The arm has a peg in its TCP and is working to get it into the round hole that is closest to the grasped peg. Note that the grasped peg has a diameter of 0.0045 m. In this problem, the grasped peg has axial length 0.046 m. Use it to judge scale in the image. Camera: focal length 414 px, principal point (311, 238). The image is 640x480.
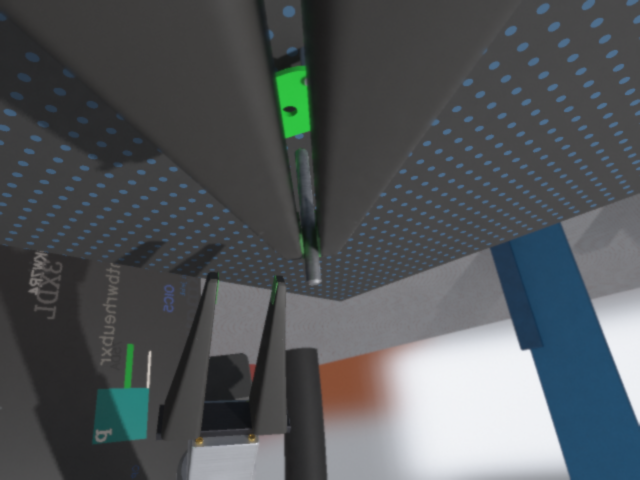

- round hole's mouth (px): (289, 111)

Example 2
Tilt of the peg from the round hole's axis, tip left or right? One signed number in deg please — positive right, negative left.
0.6

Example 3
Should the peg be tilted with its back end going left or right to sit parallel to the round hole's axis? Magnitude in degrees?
right, 0.6 deg

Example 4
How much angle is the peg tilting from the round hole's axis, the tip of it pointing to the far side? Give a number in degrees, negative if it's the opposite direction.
-4.2
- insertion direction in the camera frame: [-0.10, -0.91, 0.41]
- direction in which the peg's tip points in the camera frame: [-0.09, -0.94, 0.34]

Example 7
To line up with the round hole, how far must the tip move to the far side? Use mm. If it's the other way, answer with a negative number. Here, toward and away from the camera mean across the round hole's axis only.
1

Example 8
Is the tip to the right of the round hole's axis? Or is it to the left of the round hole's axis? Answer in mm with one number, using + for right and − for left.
2

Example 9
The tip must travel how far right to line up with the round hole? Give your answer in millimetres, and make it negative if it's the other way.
-2
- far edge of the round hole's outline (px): (290, 116)
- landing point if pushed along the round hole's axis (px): (296, 107)
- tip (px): (300, 150)
